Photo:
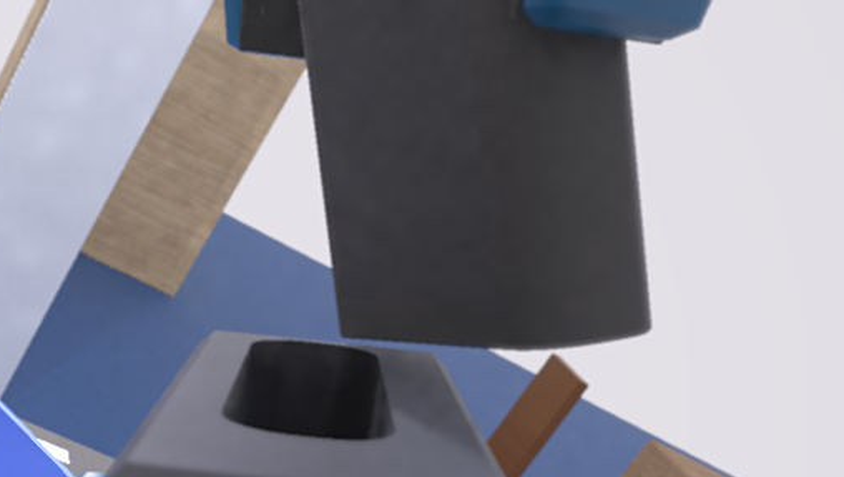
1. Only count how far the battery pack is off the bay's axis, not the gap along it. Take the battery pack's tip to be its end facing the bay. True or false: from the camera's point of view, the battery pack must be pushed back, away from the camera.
False

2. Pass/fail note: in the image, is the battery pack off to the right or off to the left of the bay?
Off to the right

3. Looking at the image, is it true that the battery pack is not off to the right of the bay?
No

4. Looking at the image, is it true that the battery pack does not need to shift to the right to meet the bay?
Yes

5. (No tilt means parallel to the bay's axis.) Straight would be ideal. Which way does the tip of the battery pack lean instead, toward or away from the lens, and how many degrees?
Toward the lens, 2.8°

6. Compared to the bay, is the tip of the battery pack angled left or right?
Right.
